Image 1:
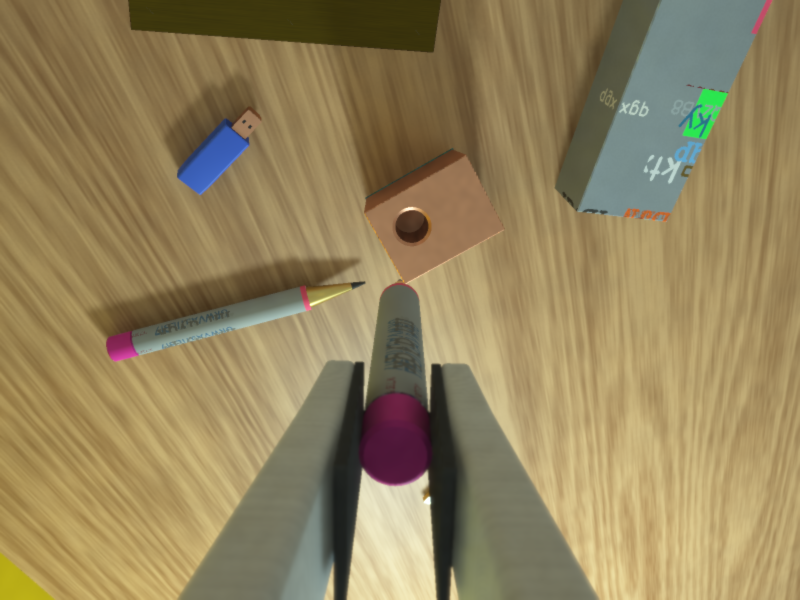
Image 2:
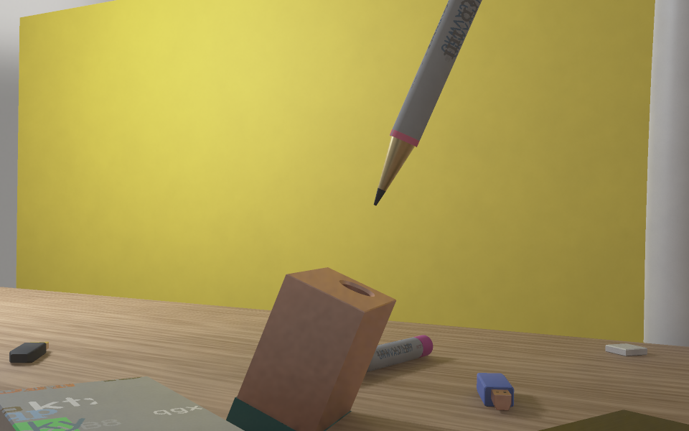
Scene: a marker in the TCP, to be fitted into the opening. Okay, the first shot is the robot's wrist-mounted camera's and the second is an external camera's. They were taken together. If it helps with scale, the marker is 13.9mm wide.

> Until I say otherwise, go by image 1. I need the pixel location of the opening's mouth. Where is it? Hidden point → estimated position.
[412, 226]
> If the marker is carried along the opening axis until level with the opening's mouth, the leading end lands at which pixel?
[397, 261]
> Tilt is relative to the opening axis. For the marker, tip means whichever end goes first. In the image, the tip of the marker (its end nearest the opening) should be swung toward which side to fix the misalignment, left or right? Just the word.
left
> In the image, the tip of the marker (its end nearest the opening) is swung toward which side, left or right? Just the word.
right
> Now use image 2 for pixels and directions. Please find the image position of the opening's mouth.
[357, 288]
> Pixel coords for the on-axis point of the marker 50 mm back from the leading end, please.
[418, 105]
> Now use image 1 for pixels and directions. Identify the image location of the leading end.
[399, 280]
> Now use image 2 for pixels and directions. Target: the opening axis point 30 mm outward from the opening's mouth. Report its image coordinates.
[382, 227]
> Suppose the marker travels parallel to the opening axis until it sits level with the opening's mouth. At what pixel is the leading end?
[345, 276]
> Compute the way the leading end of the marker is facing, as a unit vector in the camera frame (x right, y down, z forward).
[-0.40, 0.91, 0.10]
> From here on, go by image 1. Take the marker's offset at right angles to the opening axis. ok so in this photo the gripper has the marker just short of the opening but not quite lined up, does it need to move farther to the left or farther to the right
farther to the right
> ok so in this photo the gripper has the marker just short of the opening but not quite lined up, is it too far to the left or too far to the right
too far to the left
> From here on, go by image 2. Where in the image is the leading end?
[374, 205]
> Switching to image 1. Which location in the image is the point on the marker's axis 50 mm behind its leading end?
[399, 316]
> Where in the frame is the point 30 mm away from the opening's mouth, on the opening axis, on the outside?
[415, 238]
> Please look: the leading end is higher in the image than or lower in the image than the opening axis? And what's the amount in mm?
lower, 15.7 mm
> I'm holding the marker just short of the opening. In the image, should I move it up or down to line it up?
up
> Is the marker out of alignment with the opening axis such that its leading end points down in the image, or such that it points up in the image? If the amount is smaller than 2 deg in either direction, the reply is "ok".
ok
